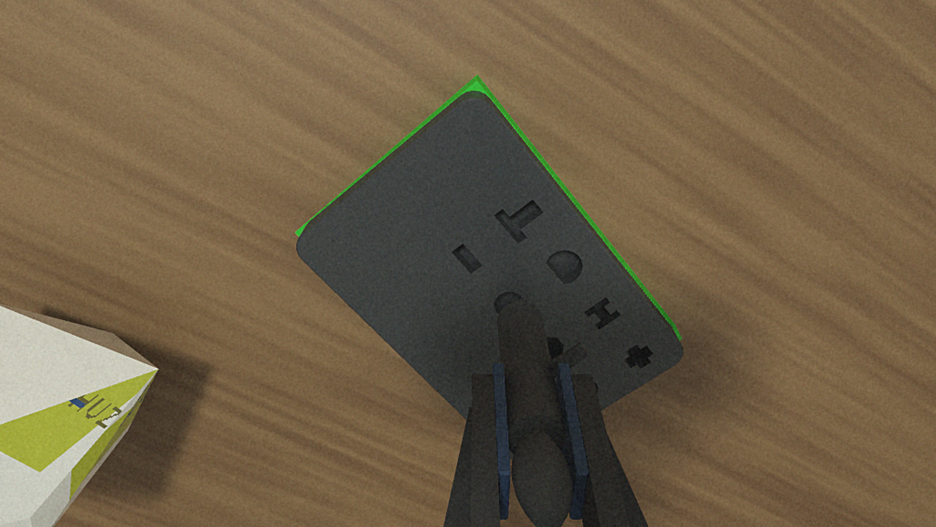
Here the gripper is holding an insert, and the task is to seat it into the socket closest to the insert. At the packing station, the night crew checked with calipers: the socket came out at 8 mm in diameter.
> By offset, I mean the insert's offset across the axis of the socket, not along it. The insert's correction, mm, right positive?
-2.2 mm
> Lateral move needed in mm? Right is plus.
-2.2 mm
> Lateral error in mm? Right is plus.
2.2 mm
